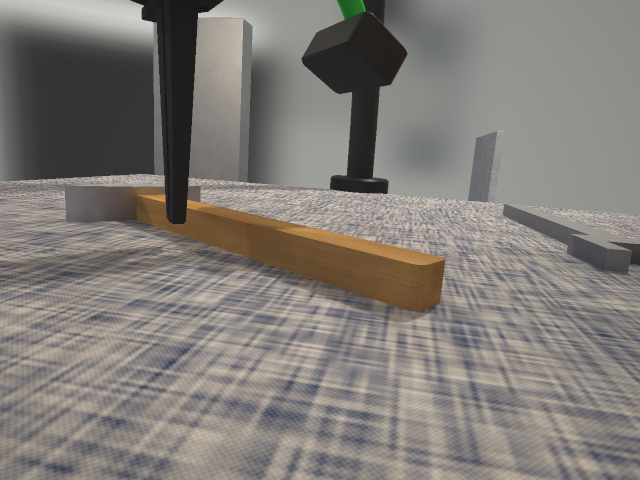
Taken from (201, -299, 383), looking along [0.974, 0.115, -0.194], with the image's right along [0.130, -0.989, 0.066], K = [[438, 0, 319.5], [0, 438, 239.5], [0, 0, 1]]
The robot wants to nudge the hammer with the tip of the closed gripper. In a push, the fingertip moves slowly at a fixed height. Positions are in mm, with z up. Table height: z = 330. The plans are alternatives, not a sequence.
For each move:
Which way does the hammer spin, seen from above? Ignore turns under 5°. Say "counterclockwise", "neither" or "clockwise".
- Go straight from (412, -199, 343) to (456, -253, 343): counterclockwise
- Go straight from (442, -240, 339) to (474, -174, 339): clockwise
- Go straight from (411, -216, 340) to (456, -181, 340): counterclockwise
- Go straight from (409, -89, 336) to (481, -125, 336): clockwise
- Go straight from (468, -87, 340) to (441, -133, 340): counterclockwise
